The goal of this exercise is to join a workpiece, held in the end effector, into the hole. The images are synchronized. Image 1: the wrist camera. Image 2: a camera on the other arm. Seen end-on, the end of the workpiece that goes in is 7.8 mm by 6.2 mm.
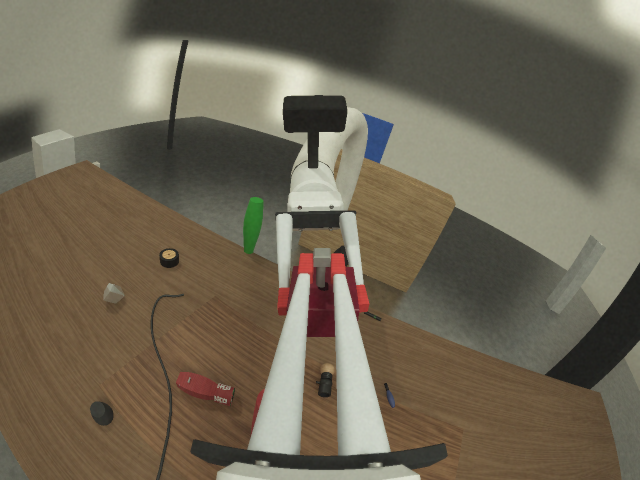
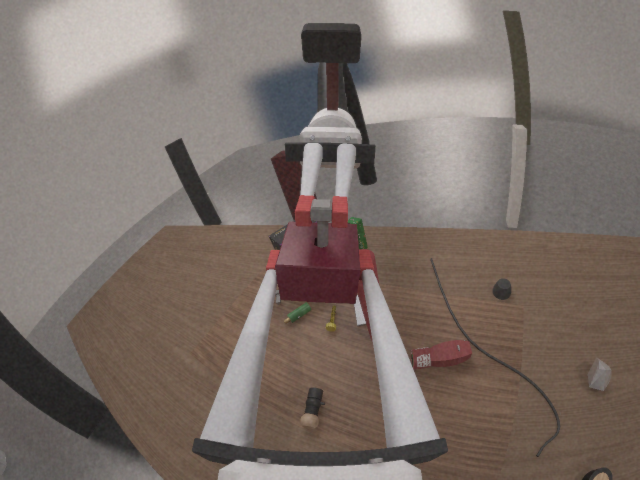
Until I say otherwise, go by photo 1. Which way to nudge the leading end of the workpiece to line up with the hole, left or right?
right
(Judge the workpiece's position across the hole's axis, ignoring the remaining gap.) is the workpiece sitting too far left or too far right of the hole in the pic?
too far left
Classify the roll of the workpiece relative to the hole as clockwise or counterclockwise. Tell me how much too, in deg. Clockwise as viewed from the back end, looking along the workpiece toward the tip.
Can't tell exactly from this view: probably between 25° clockwise and 5° counterclockwise. A closer look or another angle would help.
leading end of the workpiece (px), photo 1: [321, 283]
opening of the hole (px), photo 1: [324, 286]
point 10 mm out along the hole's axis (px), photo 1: [324, 275]
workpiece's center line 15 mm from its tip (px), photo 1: [321, 267]
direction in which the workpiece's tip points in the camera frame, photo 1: [-0.01, 0.85, 0.53]
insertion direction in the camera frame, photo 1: [-0.01, 0.85, 0.53]
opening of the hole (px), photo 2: [319, 241]
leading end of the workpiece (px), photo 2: [321, 243]
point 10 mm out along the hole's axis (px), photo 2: [319, 227]
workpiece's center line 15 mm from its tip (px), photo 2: [321, 222]
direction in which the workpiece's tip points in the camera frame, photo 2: [0.00, 0.81, 0.59]
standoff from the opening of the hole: 0 mm
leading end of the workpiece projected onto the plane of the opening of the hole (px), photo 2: [321, 243]
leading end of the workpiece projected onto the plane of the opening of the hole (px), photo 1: [321, 284]
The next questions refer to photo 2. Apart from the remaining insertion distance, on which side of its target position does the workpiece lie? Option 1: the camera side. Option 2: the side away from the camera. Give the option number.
1
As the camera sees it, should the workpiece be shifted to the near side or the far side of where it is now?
the far side
